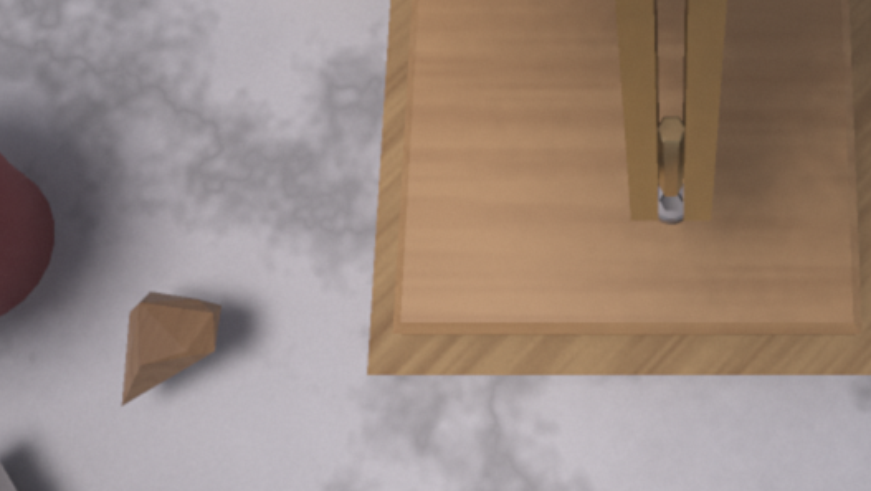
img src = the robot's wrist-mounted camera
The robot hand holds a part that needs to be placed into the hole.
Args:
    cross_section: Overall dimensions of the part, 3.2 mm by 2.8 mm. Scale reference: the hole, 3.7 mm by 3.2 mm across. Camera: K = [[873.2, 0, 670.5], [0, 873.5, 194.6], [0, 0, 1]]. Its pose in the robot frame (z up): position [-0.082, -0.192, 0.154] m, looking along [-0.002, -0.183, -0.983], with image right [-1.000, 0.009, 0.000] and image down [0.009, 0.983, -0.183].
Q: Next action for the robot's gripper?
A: It's lined up and straight, so slide it straight in.
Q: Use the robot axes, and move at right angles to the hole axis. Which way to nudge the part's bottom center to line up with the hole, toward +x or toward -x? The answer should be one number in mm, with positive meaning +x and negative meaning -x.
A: -0.1
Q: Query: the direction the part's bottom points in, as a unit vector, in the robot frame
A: [0.00, -0.01, -1.00]
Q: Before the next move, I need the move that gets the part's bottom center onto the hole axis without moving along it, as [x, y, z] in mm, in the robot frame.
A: [-0.1, -0.1, 0.0]
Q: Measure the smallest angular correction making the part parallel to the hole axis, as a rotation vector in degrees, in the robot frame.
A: [0, 0, 0]
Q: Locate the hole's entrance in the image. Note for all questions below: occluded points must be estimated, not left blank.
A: (671, 200)
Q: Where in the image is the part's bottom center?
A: (670, 186)
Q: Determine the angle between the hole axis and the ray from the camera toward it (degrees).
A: 10
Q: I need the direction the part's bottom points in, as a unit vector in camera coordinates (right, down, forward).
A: [0.00, 0.18, 0.98]
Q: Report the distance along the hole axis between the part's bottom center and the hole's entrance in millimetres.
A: Can't tell exactly when looking along the axis: roughly 0 to 14 mm. A look from the side would settle it.
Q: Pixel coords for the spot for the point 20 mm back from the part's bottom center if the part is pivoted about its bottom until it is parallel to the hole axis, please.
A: (670, 153)
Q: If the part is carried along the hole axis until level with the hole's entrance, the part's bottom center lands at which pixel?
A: (670, 200)
